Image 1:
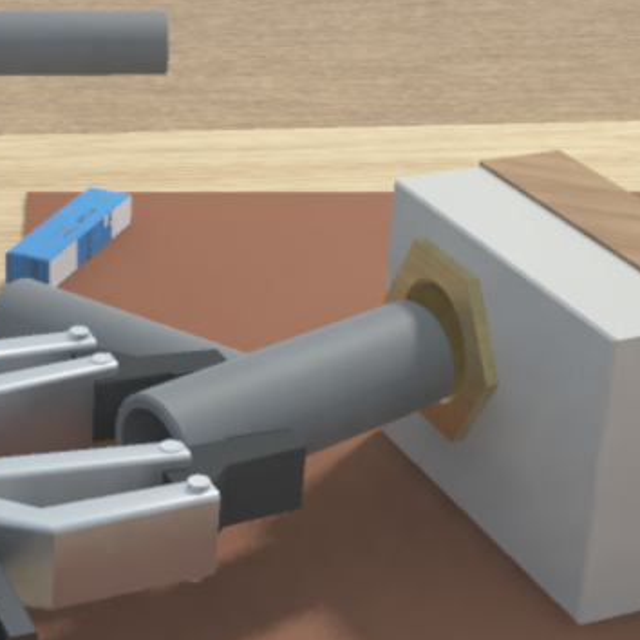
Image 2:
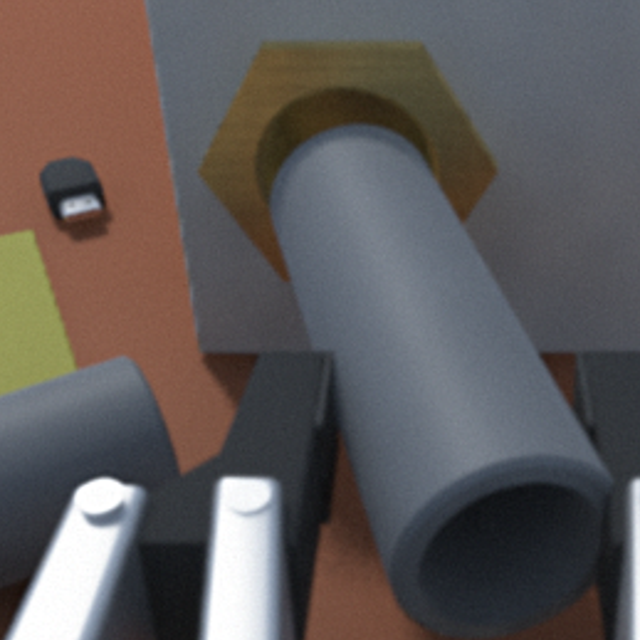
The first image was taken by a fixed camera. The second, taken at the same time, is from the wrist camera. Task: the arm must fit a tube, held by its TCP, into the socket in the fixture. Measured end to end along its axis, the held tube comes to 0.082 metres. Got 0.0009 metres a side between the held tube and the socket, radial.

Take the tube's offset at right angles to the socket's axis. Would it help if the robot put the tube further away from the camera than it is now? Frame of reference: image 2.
No
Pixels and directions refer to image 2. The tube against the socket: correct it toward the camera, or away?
toward the camera
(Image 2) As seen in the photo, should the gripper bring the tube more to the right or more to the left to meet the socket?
It should bring it more to the left.
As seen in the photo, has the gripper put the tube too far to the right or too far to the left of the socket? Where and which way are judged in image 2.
It has put it too far to the right.
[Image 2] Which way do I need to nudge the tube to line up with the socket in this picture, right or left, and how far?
Left, 1 mm
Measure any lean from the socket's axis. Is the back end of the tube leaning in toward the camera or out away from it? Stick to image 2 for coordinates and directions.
toward
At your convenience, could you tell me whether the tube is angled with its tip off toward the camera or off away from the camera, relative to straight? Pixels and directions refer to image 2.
Away
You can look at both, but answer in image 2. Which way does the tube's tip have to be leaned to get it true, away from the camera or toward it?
Toward
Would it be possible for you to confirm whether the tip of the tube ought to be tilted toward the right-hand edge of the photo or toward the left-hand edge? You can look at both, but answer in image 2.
It ought to be tilted toward the right-hand edge.
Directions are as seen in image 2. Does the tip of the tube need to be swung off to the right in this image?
Yes.
